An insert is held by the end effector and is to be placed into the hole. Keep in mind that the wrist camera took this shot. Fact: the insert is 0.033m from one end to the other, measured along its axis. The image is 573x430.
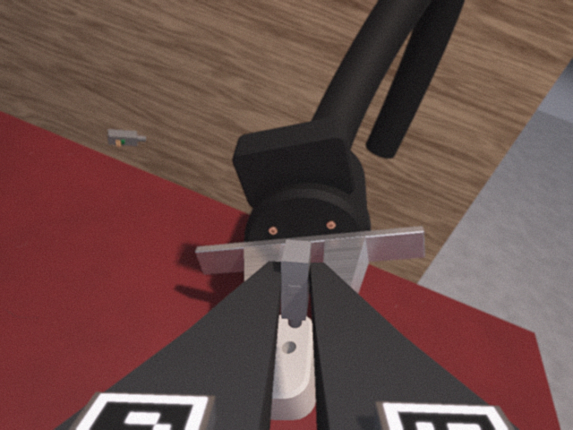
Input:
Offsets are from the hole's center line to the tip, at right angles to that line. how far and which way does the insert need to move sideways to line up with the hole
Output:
4.9 mm left

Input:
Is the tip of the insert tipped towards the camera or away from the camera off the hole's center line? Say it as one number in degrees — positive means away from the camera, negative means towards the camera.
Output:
-1

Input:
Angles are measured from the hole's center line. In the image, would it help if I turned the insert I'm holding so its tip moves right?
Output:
Yes

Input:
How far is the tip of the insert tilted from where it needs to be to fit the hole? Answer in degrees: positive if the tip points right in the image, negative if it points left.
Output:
-13°

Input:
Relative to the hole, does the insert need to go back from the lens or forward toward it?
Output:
Back from the lens, 3.9 mm.
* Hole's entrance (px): [288, 347]
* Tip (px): [294, 323]
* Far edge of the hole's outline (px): [287, 341]
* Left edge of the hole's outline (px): [281, 349]
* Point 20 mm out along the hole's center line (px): [278, 313]
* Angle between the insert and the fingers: 74°
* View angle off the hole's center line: 40°
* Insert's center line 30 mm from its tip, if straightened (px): [277, 264]
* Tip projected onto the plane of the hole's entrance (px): [302, 351]
